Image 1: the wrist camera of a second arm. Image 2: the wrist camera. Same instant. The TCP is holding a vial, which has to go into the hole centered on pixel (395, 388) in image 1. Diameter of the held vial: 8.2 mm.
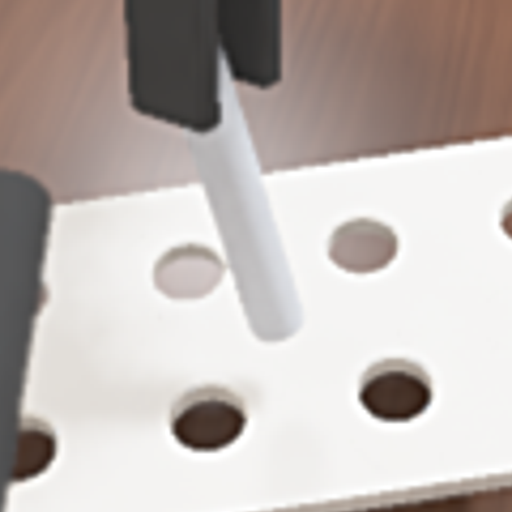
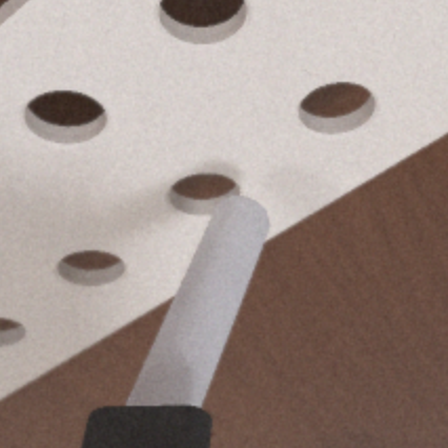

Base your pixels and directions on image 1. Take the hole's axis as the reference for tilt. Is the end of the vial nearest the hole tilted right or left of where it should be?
right

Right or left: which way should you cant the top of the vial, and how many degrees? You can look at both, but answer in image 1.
Right, 11 degrees

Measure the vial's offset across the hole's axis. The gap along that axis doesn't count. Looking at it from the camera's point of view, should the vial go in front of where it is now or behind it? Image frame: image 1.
front

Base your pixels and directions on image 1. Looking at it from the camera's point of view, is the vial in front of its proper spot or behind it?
behind

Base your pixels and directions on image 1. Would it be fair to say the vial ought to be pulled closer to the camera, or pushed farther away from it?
pulled

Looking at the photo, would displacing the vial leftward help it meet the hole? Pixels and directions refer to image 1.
No

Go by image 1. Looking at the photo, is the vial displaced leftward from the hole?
Yes

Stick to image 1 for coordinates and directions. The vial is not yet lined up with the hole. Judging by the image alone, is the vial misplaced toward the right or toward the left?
Toward the left

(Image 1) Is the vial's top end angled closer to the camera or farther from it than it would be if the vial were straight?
It's angled farther from the camera.

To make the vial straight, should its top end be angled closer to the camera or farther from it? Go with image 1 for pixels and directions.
It should be angled closer to the camera.

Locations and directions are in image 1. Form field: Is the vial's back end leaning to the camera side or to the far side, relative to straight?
The back end leans 20° to the far side.
